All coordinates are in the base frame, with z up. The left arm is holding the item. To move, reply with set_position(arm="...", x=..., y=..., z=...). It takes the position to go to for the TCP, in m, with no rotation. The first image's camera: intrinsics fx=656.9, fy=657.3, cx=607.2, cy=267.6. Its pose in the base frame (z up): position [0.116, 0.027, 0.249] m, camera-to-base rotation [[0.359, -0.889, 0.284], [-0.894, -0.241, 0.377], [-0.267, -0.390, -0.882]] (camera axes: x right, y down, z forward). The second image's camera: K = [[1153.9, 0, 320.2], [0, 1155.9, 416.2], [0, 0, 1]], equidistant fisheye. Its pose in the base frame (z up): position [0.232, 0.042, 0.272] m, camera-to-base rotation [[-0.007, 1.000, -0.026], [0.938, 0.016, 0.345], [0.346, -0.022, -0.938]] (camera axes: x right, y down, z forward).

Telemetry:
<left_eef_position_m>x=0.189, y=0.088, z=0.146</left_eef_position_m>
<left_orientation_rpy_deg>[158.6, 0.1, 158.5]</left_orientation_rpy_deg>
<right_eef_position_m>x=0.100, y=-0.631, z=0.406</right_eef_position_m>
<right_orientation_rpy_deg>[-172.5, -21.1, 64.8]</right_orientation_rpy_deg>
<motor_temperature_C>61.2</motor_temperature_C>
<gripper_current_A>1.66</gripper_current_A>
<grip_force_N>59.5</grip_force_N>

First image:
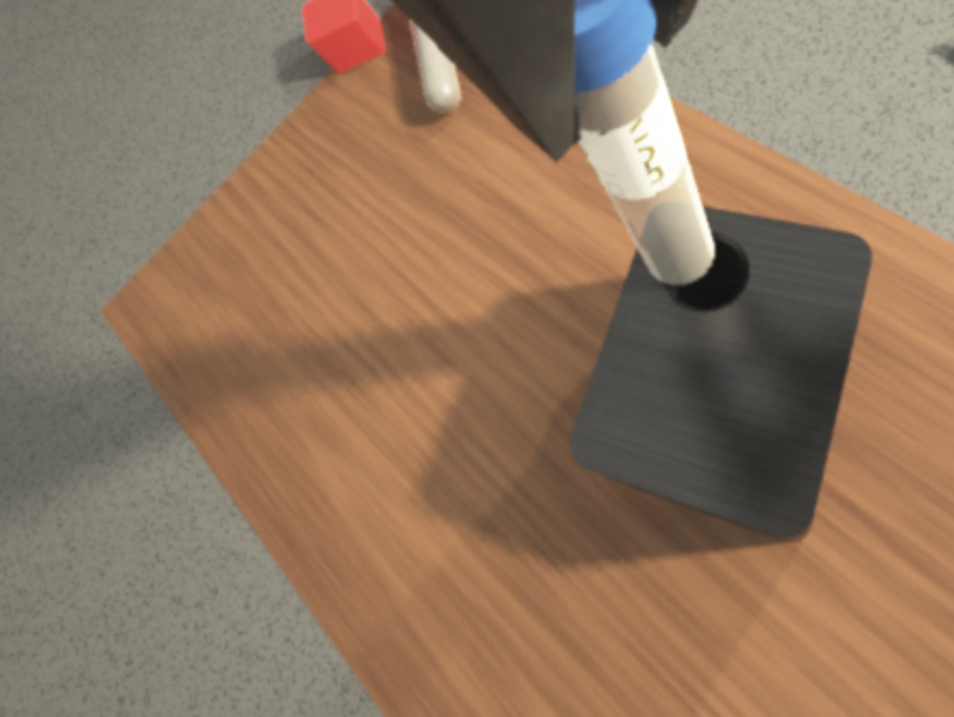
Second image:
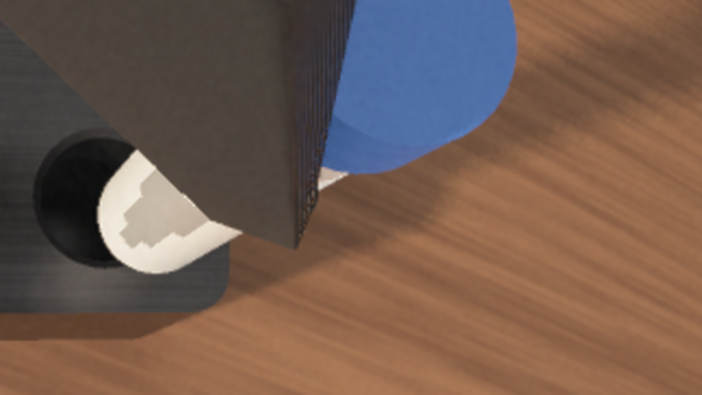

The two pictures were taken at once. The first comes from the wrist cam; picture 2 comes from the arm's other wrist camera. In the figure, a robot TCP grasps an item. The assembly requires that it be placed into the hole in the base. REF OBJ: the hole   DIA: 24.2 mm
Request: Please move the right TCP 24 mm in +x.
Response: set_position(arm="right", x=0.124, y=-0.631, z=0.406)
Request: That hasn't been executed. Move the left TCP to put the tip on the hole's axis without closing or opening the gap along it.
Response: set_position(arm="left", x=0.186, y=0.078, z=0.146)
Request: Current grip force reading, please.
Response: 59.5 N
